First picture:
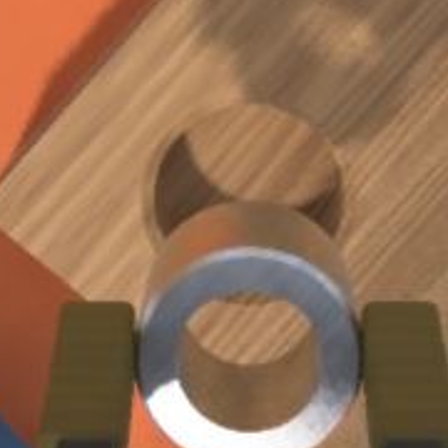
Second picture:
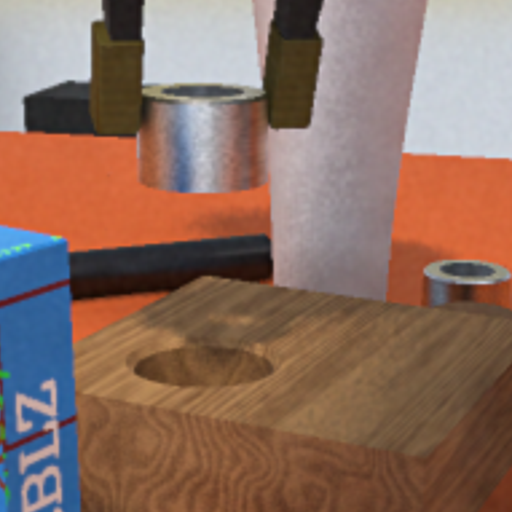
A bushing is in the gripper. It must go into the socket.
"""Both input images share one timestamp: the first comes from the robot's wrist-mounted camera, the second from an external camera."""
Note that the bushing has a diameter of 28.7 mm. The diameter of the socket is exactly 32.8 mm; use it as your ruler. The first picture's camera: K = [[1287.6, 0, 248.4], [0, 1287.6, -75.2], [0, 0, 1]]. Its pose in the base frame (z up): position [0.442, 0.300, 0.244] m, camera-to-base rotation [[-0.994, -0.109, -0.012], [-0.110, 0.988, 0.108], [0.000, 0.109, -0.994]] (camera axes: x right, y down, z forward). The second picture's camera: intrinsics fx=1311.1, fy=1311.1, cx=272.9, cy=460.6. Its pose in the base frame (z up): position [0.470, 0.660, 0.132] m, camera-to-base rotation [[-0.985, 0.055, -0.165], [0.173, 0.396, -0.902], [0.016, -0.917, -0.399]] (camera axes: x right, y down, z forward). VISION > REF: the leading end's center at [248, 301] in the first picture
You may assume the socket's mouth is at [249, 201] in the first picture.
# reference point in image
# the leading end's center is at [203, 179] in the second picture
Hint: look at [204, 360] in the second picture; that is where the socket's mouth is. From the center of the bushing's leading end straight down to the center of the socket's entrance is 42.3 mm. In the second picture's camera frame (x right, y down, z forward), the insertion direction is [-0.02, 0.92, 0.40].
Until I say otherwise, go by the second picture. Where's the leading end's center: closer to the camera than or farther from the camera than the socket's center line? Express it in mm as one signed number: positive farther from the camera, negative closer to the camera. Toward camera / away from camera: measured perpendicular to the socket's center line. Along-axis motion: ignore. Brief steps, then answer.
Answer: The second picture: leading end at [203, 179], socket at [204, 360]
The first picture: leading end at [248, 301], socket at [249, 201]
Let g be the gap along the axis, d the offset away from the second picture's camera, and s the offset to the right in the second picture
s ≈ 0.0 mm
In the second picture it looks 40.0 mm out along the axis: 0.94 g + 0.33 d = 40.0
In the first picture it looks 13.4 mm out along the axis: 0.31 g - 0.92 d + 0.22 s = 13.4
Solving: g = 42.6 mm, d = -0.2 mm
=> -0.2
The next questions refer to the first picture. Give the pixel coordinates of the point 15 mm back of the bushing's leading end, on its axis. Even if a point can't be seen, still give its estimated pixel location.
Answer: [248, 348]
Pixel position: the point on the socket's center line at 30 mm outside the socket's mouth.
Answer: [249, 267]
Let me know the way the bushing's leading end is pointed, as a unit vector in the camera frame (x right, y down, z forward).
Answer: [0.00, -0.11, 0.99]
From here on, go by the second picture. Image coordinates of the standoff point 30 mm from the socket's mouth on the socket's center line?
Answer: [203, 234]
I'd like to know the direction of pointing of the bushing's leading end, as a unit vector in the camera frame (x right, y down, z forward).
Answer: [-0.02, 0.92, 0.40]
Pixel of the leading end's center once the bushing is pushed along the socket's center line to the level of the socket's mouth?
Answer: [204, 360]
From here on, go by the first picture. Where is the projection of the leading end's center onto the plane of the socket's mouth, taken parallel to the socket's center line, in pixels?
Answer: [248, 202]
